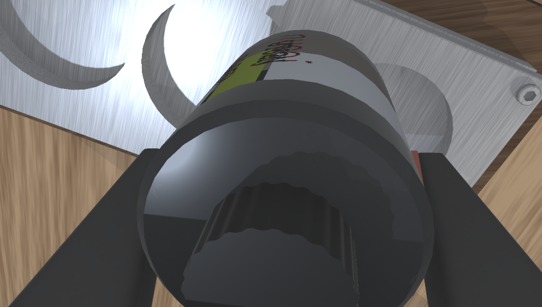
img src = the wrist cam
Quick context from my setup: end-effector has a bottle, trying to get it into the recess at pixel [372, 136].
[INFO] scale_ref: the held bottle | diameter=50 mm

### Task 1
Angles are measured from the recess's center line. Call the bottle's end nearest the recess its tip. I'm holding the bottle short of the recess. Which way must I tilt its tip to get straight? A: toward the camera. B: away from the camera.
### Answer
A
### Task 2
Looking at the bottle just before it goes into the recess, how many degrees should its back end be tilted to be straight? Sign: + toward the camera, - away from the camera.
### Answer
-5.7°
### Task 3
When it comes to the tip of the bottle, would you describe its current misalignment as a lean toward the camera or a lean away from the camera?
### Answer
Away
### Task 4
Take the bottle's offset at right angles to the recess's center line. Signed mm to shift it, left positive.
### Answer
-21.6 mm
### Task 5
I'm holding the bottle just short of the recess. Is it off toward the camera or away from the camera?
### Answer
It's off toward the camera.
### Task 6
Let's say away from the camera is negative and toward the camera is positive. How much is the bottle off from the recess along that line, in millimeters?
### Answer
+19.1 mm
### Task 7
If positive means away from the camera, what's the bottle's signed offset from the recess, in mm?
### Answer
-19.1 mm
